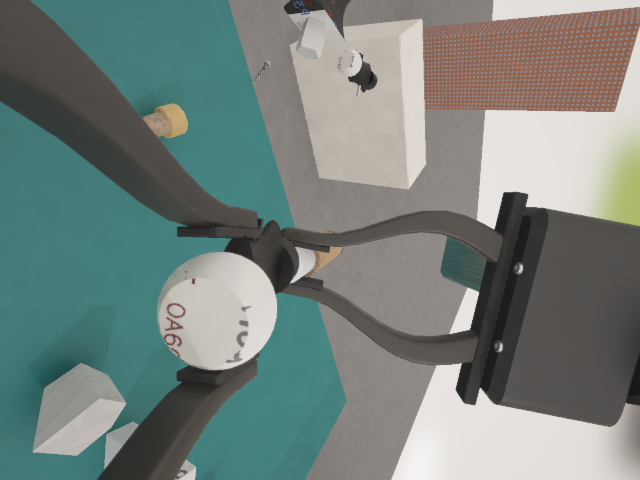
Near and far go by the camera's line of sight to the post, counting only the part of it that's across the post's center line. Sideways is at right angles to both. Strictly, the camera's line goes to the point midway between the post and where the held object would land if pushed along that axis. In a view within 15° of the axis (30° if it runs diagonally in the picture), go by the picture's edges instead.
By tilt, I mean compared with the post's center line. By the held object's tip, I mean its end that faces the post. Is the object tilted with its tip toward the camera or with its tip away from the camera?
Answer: It's tilted 2° with its tip away from the camera.
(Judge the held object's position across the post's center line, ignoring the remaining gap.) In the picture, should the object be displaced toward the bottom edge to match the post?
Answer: Yes
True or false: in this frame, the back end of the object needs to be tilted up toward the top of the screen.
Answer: True
